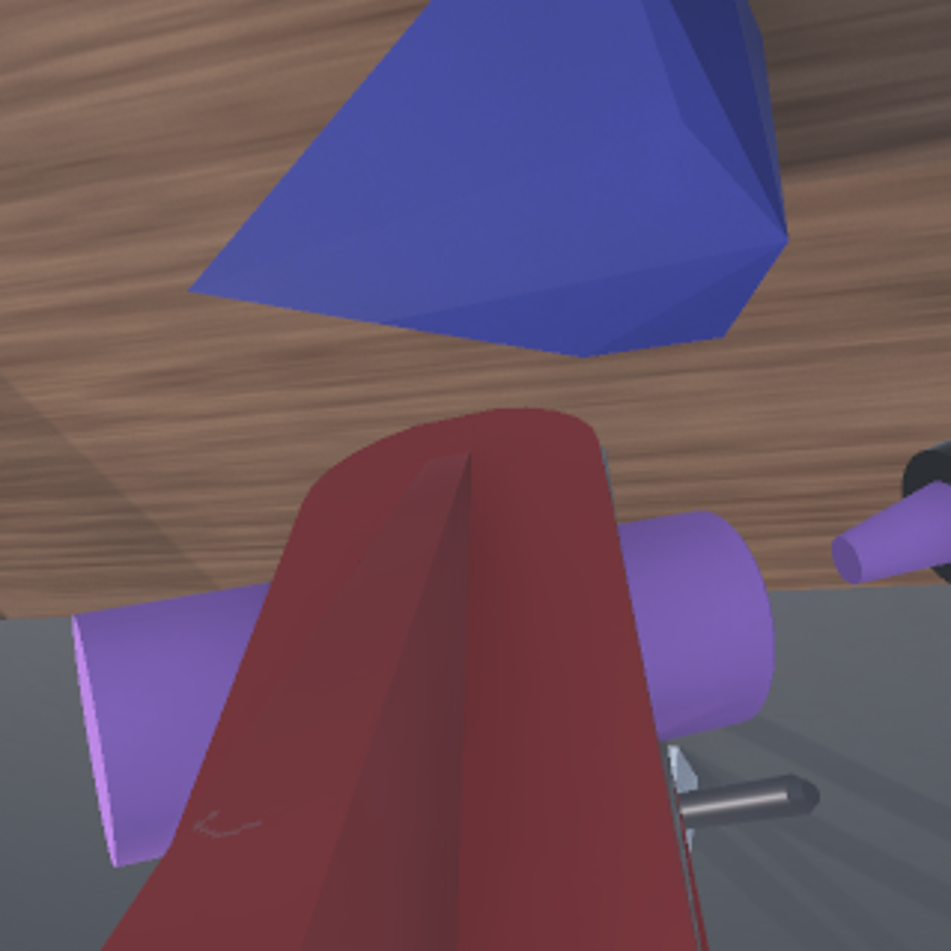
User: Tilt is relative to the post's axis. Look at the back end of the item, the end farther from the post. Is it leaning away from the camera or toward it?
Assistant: Toward it
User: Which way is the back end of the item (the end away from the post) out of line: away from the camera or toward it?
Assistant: Toward it
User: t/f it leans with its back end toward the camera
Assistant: true
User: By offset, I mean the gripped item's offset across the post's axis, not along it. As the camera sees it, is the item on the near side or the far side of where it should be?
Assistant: the far side
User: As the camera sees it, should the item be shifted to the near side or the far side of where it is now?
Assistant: the near side
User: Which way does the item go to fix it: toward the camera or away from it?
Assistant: Toward the camera, 6.8 mm.
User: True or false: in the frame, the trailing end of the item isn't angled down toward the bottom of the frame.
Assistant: True
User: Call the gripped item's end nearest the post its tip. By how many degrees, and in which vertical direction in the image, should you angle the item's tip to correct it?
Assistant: 9° up
